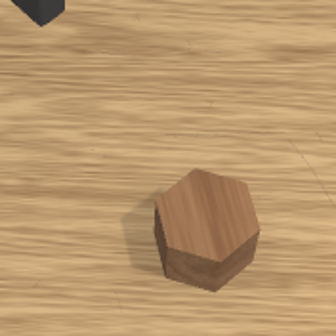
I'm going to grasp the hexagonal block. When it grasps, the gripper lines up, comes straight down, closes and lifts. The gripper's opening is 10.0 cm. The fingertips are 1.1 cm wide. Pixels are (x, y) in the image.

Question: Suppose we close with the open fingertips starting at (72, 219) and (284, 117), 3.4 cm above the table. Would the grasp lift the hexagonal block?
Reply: No
